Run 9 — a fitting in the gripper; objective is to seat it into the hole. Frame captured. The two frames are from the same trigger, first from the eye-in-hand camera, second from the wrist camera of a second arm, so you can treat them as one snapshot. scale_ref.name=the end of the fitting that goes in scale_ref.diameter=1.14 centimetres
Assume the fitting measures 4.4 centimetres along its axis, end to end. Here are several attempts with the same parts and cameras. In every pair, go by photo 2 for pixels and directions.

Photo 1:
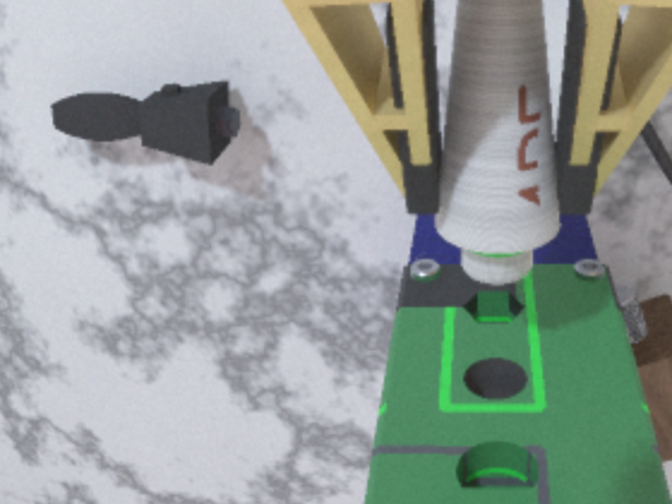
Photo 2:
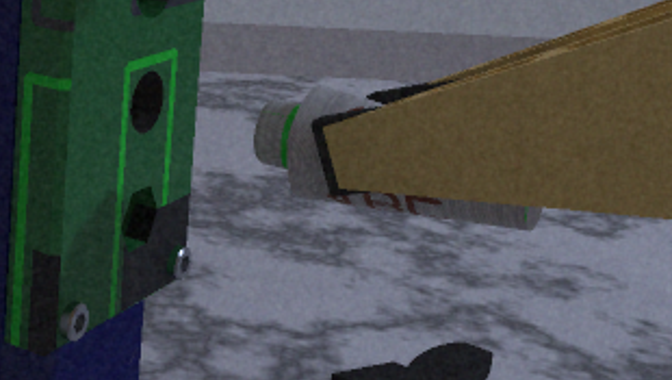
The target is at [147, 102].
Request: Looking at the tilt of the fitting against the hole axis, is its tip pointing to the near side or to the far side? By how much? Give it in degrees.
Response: 0°

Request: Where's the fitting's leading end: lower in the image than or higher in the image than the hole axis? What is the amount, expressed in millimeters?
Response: 0.0 mm

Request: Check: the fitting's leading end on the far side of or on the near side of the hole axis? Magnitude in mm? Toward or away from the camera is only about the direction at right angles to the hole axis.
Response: 0.0 mm

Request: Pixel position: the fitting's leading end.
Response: [268, 130]

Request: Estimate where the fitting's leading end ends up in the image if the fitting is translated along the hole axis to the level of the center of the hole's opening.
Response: [147, 102]

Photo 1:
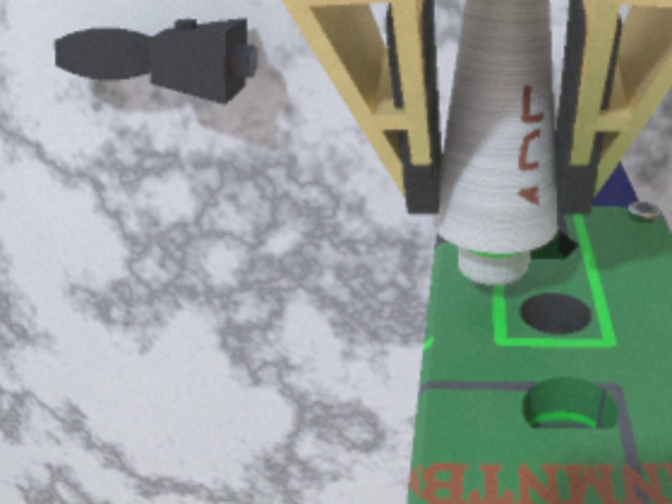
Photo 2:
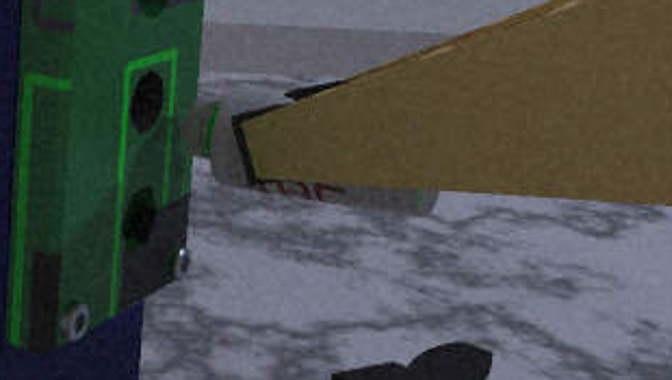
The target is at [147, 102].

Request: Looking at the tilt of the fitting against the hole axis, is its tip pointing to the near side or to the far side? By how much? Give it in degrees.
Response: far side, 1°

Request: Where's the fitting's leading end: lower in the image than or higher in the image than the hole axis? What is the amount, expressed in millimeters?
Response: lower, 2.0 mm

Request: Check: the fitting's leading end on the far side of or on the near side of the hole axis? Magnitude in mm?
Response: far side, 11.3 mm

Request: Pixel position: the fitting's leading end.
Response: [197, 125]

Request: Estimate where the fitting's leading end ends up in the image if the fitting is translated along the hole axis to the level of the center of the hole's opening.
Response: [173, 119]

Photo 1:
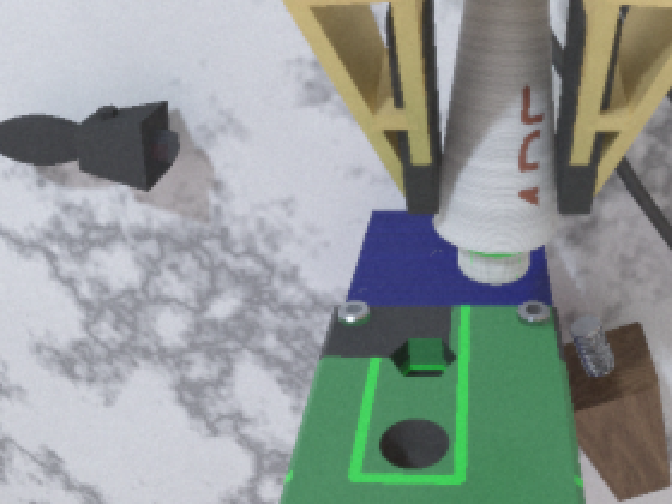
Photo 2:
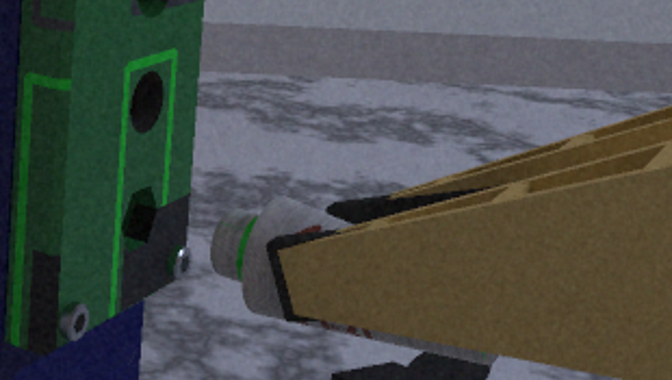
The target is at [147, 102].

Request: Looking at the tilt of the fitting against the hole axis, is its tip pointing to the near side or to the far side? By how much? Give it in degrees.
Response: far side, 2°

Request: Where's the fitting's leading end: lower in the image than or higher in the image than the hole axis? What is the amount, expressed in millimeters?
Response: lower, 19.7 mm

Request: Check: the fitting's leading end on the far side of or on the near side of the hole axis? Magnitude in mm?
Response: near side, 6.7 mm

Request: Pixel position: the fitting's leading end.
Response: [227, 241]

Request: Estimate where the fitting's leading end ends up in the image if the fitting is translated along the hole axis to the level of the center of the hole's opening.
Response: [103, 204]

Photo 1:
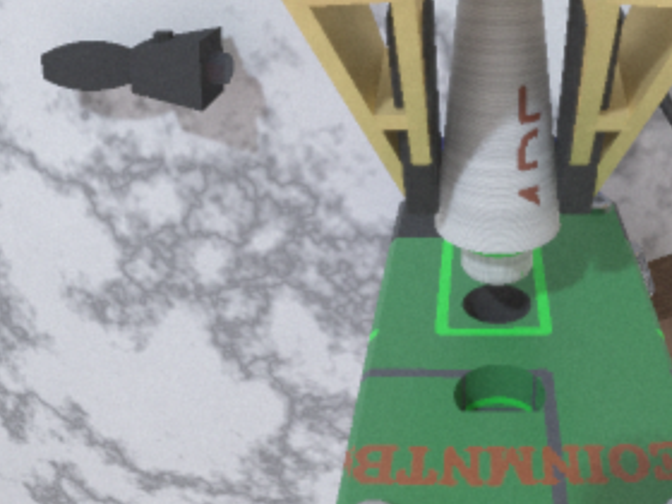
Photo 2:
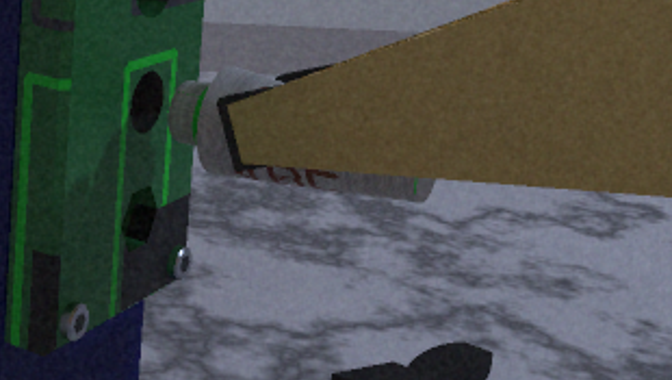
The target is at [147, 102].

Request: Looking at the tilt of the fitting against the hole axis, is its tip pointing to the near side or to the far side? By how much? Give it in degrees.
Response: 0°

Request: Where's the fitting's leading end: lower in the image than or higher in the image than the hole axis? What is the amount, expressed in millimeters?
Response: 0.0 mm

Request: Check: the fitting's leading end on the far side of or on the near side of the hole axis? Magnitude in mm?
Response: far side, 0.1 mm

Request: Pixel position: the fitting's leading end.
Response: [183, 110]

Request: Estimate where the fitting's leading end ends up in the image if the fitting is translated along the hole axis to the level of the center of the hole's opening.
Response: [147, 102]

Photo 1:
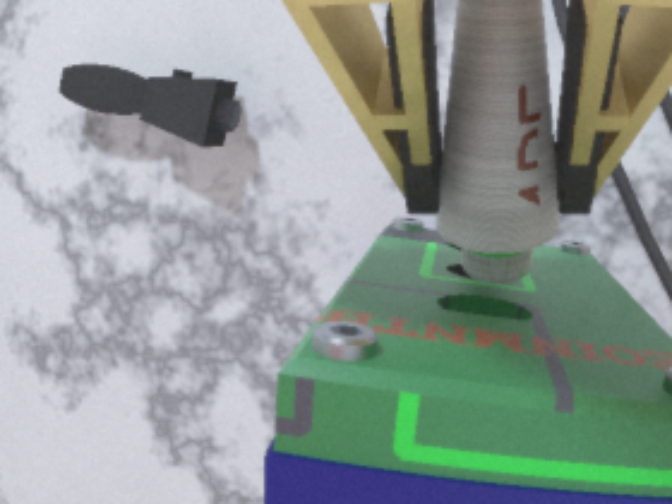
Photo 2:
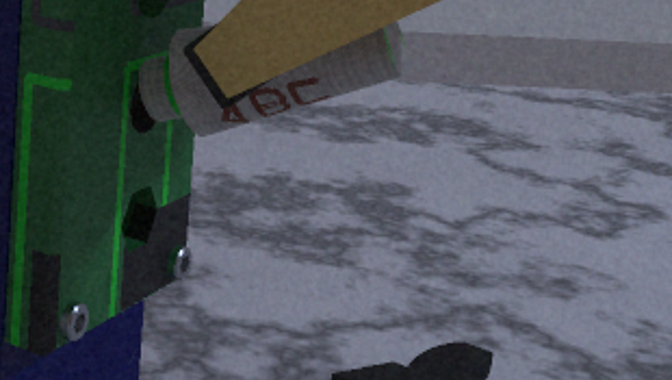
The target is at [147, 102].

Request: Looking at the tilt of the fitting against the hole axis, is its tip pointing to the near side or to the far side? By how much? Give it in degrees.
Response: near side, 2°

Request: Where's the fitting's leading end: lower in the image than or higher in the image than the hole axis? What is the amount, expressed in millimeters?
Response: higher, 2.3 mm

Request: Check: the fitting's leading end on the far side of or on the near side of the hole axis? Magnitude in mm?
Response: near side, 3.1 mm

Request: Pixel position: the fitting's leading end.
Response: [152, 90]

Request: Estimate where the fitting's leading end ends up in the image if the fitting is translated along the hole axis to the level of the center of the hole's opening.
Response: [142, 88]

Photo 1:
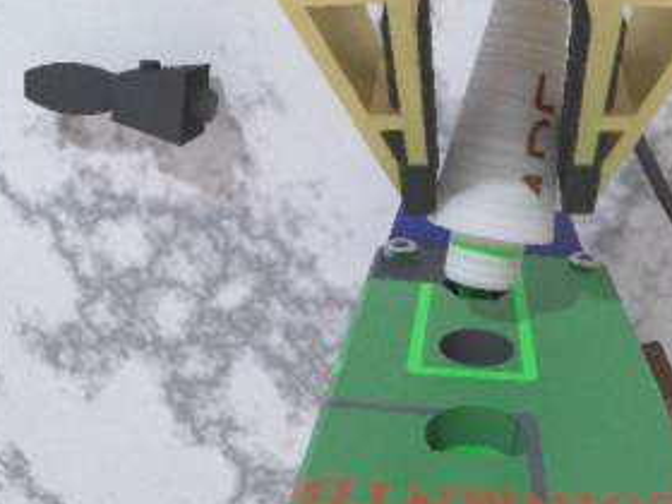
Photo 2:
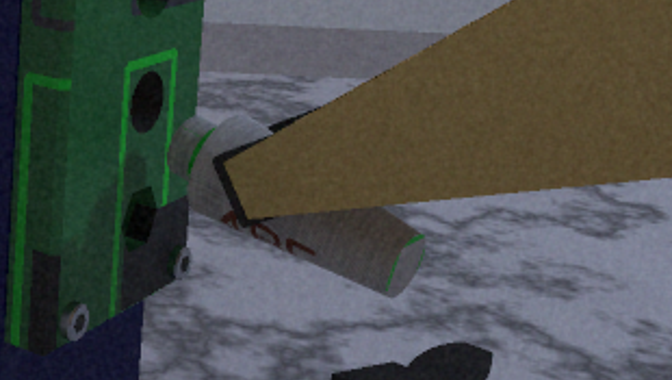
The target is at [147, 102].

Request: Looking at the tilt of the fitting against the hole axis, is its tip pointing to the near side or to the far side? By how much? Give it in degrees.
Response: far side, 2°

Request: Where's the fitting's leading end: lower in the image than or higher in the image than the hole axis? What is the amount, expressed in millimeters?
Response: lower, 5.6 mm

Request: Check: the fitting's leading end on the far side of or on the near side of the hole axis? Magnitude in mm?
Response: far side, 2.0 mm

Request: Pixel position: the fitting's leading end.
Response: [185, 143]

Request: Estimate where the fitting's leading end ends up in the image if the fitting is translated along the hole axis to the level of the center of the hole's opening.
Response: [145, 133]
